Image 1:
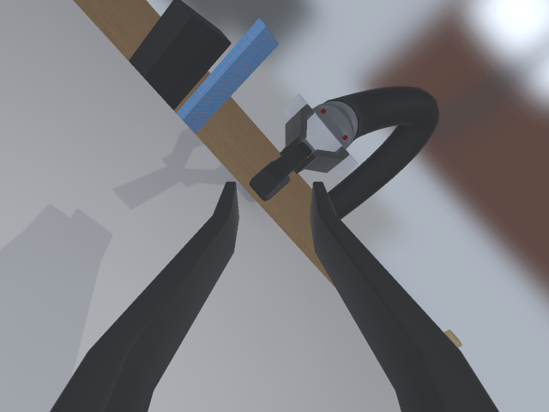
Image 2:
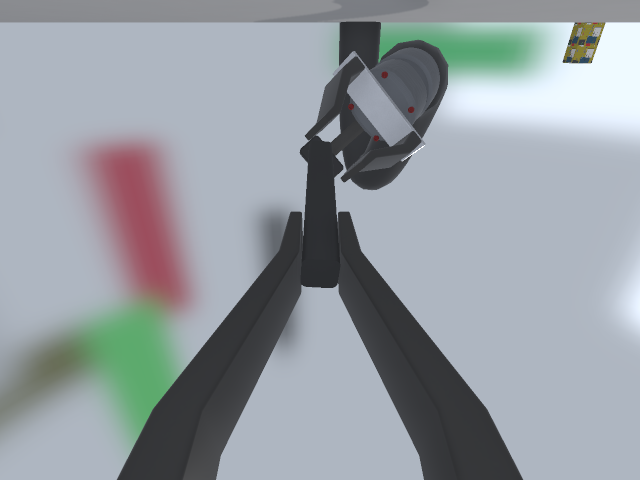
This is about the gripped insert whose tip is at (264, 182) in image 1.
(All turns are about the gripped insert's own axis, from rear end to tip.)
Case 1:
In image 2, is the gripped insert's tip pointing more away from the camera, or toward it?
away
